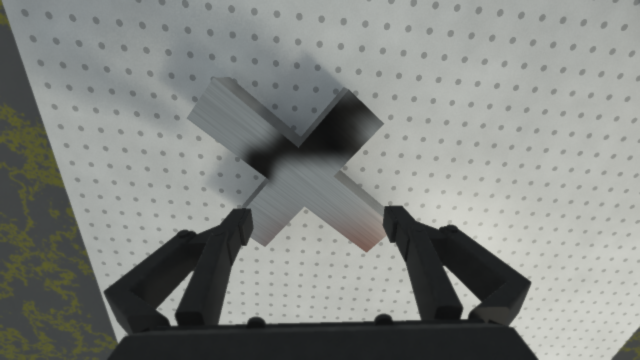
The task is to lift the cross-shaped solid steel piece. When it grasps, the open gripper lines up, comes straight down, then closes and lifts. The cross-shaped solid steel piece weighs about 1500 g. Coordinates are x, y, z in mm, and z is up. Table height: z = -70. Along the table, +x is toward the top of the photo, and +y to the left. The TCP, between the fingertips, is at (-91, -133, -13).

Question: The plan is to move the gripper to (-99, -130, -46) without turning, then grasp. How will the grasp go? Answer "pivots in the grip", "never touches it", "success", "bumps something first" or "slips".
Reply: bumps something first

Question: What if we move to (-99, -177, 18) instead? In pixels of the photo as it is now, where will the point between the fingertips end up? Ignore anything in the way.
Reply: (417, 266)

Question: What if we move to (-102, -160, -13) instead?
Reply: (366, 232)

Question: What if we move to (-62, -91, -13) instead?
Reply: (234, 167)

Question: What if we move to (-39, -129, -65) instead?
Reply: (312, 105)

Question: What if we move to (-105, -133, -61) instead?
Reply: (318, 198)
